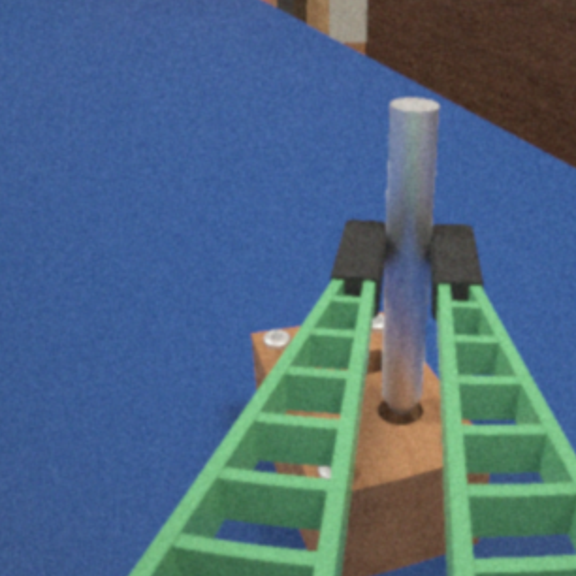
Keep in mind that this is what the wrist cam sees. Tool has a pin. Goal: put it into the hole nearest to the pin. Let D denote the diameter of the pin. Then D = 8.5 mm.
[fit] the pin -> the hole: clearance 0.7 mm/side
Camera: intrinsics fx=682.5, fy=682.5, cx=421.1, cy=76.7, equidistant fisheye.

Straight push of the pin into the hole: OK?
Yes. It's lined up and straight, so push it straight in.
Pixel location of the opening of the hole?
x=400, y=410
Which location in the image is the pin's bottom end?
x=401, y=410
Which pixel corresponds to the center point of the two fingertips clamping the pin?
x=408, y=241
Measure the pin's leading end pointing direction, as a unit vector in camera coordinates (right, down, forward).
[-0.05, 0.97, 0.23]
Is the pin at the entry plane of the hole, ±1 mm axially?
Yes
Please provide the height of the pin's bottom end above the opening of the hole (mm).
0.2
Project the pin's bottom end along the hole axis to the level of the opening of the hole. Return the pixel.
x=401, y=410
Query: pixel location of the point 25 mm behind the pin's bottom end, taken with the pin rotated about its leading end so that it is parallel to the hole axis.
x=405, y=316
